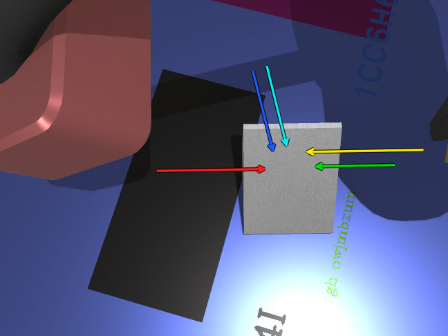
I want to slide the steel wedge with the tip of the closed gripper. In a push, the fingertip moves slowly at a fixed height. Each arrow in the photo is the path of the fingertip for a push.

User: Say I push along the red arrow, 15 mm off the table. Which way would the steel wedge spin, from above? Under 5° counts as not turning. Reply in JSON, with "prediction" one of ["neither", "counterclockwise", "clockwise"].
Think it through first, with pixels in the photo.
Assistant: The push goes from (157, 170) to (264, 169).
In the photo, it goes mostly right.
The center of mass is at (287, 171).
The push's line passes through the center of mass.
Pushing right, through the center of mass, slides it with almost no turn.
Answer: {"prediction": "neither"}
